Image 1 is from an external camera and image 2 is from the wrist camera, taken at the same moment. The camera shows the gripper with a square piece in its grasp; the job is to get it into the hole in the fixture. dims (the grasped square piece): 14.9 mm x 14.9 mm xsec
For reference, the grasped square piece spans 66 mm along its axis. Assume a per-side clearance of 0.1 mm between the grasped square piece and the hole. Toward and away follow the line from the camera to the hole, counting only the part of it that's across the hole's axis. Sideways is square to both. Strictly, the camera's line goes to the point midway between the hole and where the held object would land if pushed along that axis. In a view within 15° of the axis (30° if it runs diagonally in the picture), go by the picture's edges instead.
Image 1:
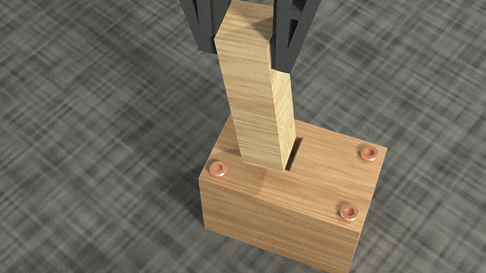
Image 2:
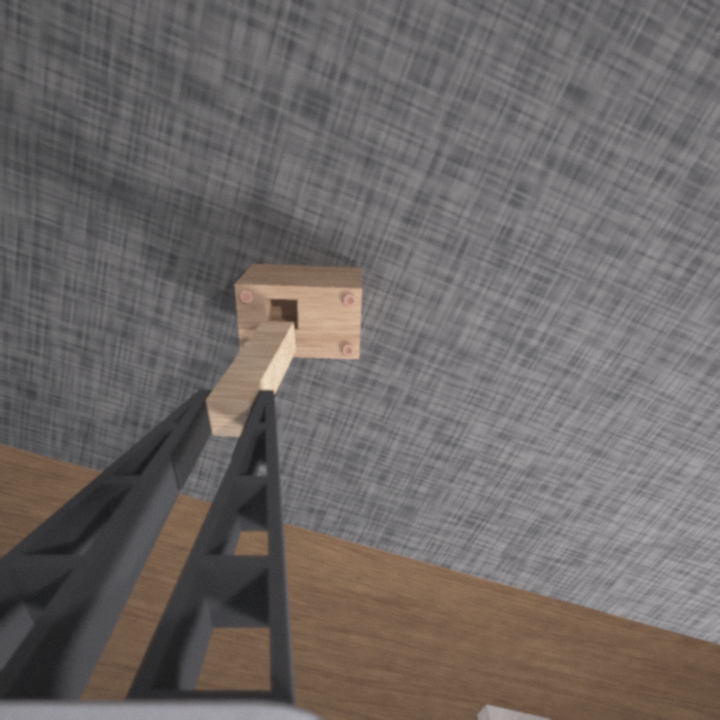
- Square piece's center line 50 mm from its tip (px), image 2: [245, 393]
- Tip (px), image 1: [269, 149]
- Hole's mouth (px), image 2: [281, 314]
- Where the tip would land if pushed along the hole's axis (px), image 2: [282, 329]
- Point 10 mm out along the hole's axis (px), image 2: [278, 321]
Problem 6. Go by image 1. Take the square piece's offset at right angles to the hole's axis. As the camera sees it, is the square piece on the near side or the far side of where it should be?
the near side
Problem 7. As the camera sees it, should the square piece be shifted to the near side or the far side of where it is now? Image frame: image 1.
the far side
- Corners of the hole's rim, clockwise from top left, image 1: [263, 125], [302, 137], [288, 169], [249, 156]
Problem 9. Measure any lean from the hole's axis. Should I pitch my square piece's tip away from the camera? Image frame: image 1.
No.
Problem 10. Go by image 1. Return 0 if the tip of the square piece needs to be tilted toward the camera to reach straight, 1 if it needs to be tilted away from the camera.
0
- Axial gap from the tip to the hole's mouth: 9.1 mm
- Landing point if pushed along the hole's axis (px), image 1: [268, 163]
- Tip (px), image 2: [279, 336]
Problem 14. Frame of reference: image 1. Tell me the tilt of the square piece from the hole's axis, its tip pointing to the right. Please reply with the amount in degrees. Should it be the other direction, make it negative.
6
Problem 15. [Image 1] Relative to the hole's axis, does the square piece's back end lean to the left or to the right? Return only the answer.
Left
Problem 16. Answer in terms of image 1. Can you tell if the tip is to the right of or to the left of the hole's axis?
Left
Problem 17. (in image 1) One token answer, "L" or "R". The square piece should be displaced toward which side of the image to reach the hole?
R
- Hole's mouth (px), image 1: [275, 146]
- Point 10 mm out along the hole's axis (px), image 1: [276, 131]
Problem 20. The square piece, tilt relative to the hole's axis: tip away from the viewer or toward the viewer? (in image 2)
Toward
